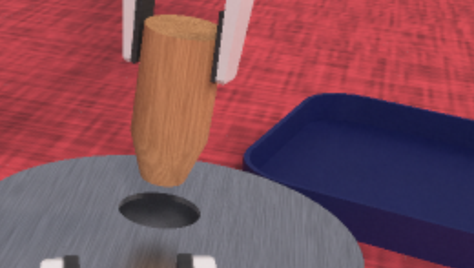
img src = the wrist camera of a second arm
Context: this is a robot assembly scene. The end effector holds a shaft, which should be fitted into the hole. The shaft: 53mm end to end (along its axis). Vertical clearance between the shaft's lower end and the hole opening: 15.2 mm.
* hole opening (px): (159, 209)
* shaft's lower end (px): (162, 176)
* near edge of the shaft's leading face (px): (161, 186)
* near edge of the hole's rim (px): (157, 228)
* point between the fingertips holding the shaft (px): (178, 70)
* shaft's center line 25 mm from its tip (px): (173, 108)
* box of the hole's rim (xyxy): [118, 192, 200, 228]
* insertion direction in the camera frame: [-0.08, 0.89, 0.44]
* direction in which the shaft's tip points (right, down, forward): [-0.12, 0.88, 0.47]
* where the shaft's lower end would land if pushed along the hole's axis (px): (158, 215)
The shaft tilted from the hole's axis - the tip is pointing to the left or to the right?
left
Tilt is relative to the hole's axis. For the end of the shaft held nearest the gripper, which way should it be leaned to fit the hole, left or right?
left
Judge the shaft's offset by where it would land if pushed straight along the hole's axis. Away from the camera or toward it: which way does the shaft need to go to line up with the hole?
away
